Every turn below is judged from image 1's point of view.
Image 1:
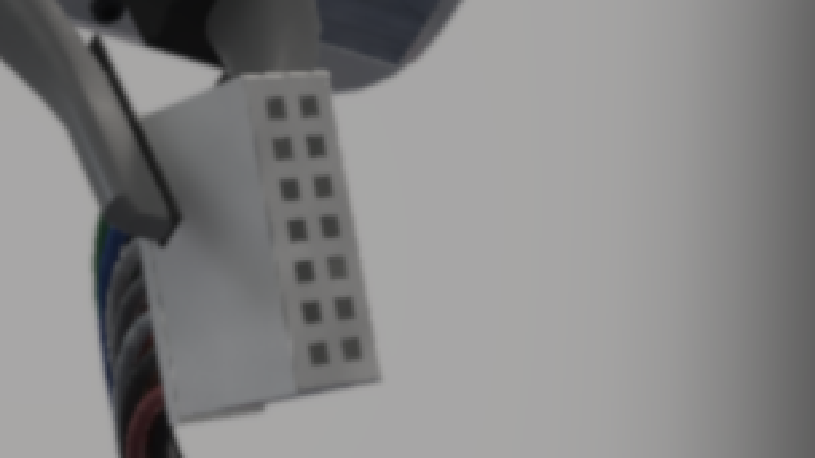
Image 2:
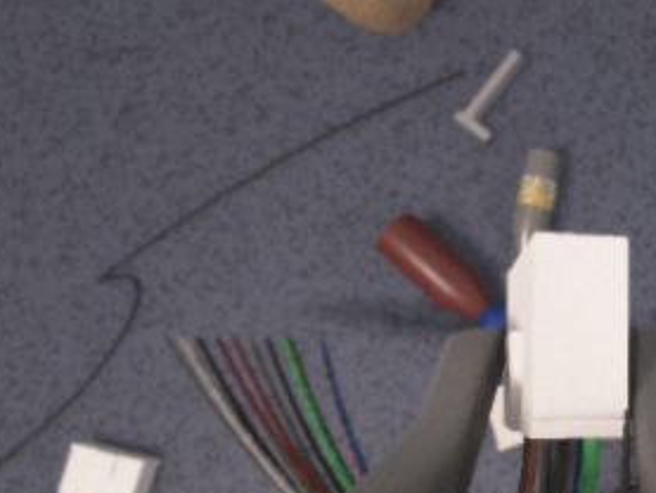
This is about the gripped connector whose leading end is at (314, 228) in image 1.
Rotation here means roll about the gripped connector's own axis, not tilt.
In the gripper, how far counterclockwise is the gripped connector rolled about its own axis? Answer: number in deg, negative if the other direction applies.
17
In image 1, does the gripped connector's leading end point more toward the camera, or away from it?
toward
